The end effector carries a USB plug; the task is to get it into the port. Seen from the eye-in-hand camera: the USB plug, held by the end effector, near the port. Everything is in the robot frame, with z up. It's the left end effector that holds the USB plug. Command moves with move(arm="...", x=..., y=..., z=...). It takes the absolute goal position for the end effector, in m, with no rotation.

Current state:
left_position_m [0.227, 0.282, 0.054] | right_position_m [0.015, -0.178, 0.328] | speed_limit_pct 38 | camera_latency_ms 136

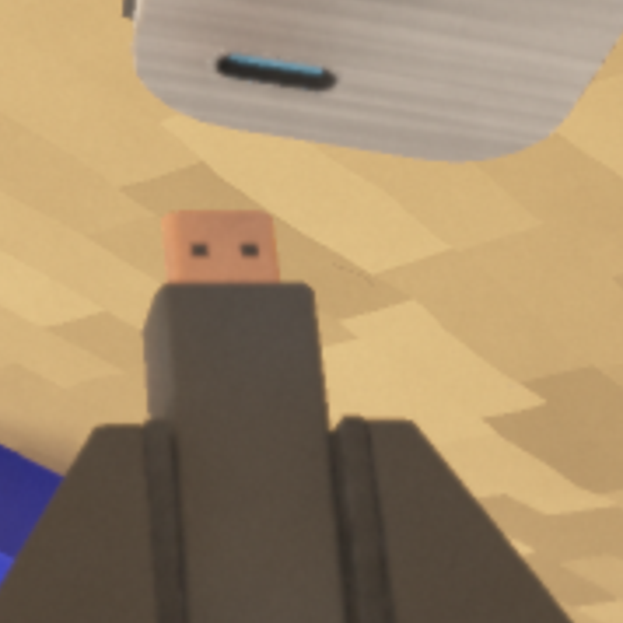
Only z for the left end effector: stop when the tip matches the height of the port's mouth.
move(arm="left", x=0.227, y=0.282, z=0.047)
